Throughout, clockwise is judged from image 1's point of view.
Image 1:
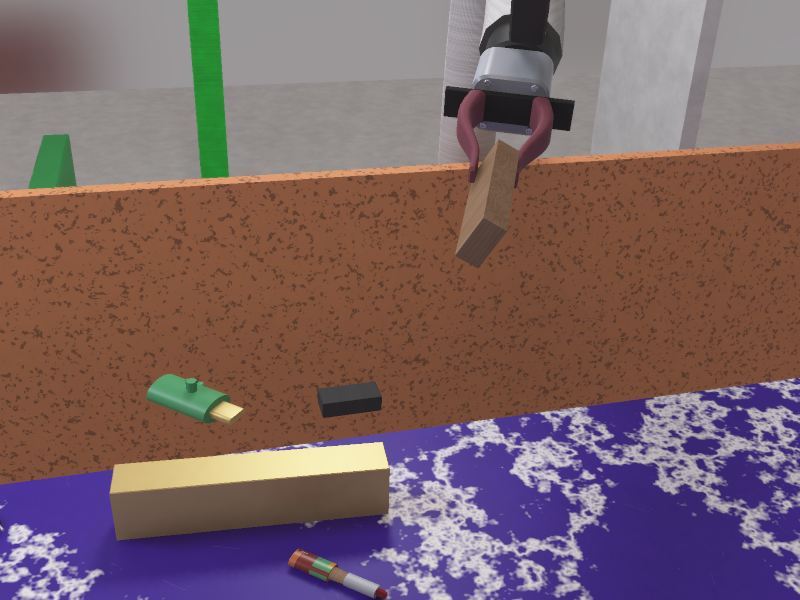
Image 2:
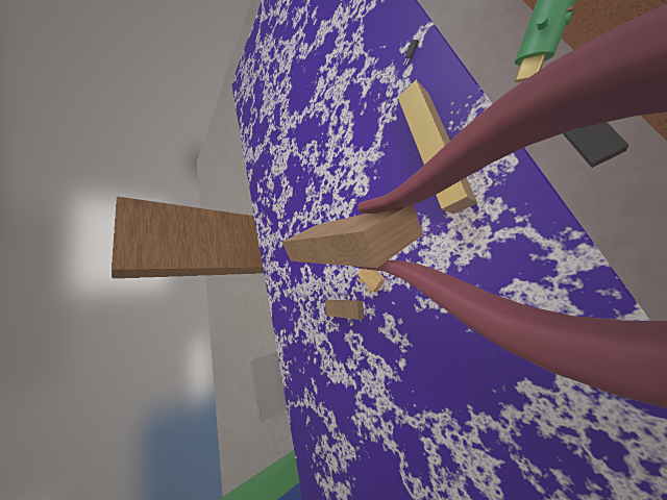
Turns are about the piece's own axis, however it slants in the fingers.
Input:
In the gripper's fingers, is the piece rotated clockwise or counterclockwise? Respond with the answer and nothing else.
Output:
Clockwise
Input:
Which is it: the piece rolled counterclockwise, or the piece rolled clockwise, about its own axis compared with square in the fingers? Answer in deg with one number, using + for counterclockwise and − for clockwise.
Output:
-26
